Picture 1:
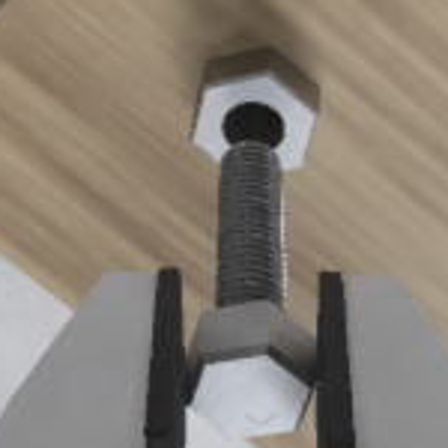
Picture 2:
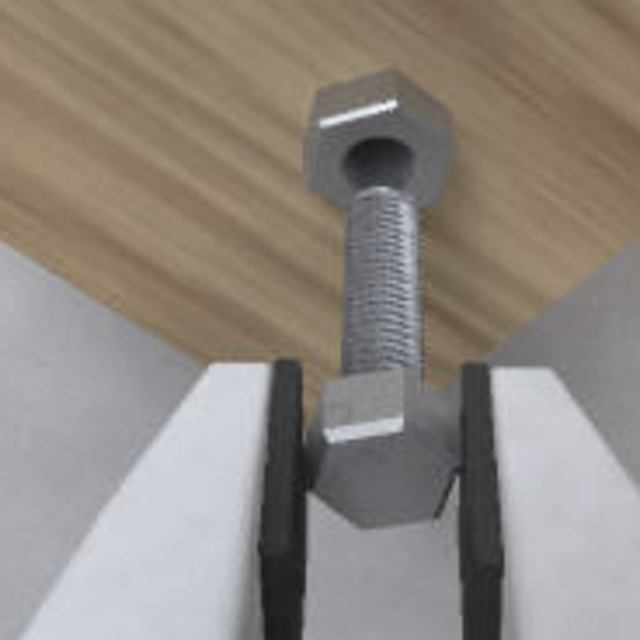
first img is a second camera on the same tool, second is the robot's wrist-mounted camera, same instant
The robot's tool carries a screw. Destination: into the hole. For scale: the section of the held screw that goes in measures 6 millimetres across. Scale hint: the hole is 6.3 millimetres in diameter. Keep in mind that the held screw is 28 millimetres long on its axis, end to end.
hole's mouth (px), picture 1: [253, 128]
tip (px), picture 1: [250, 164]
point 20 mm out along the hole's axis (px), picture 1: [240, 263]
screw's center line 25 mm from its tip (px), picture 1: [249, 368]
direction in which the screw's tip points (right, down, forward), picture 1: [0.08, -0.46, 0.88]
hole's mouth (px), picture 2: [379, 166]
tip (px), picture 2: [382, 214]
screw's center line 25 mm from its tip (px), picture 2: [382, 447]
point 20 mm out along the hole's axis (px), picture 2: [393, 338]
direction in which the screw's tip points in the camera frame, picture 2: [0.08, -0.46, 0.88]
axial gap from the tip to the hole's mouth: 6.1 mm
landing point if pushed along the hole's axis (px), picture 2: [378, 167]
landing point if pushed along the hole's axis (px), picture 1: [254, 127]
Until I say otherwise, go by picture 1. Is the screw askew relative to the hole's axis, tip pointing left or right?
left
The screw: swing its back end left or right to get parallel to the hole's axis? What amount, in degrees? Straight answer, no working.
left, 3 degrees
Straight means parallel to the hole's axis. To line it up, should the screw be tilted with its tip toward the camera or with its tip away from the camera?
Tilt it 2° with its tip away from the camera.
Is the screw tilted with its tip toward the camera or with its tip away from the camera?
It's tilted 2° with its tip toward the camera.
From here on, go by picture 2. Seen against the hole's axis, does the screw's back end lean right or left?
left
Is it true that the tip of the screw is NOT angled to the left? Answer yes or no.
yes
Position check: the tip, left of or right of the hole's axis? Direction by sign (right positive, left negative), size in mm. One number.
0.0
